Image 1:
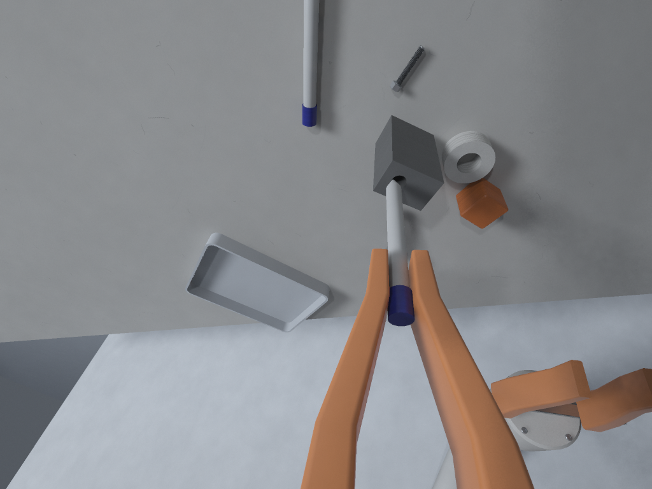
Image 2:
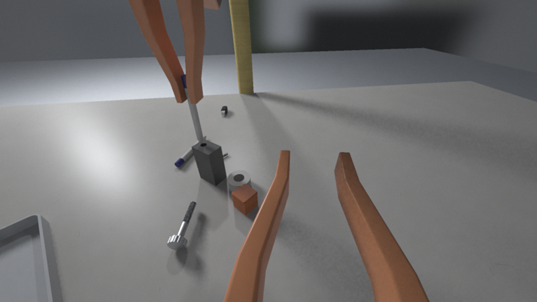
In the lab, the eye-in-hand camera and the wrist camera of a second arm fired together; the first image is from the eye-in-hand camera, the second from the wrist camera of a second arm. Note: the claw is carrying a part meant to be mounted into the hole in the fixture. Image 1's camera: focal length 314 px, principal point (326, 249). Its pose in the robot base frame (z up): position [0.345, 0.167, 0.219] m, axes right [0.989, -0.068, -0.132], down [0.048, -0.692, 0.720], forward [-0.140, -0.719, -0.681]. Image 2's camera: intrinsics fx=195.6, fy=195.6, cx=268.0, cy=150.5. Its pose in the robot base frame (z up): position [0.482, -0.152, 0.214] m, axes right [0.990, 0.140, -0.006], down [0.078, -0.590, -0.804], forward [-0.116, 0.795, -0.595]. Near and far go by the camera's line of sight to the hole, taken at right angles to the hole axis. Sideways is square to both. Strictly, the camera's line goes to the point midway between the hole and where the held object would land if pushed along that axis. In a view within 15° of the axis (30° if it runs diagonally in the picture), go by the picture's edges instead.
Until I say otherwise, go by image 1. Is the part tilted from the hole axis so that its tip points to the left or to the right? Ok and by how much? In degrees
Left, 1.1°
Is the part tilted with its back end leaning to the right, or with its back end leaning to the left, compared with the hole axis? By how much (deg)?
Right, 1.1°
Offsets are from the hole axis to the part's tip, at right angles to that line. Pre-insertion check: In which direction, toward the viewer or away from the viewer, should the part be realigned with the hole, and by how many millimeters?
Away from the viewer, 2 mm
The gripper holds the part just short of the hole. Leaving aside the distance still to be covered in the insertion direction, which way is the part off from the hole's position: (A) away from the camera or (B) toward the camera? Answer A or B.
B
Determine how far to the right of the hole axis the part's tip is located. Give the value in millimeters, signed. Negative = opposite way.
-3
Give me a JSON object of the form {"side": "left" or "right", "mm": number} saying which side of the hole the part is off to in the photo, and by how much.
{"side": "left", "mm": 3}
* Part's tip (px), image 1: (393, 181)
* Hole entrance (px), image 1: (398, 182)
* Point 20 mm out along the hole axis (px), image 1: (399, 203)
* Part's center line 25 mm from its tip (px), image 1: (394, 208)
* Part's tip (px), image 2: (201, 143)
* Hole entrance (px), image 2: (203, 144)
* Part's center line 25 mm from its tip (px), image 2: (197, 127)
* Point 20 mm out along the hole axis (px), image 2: (200, 132)
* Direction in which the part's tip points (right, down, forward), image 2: [-0.01, 0.80, 0.60]
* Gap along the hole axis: 1 mm
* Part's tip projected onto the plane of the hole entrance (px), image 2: (201, 144)
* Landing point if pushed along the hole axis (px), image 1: (393, 180)
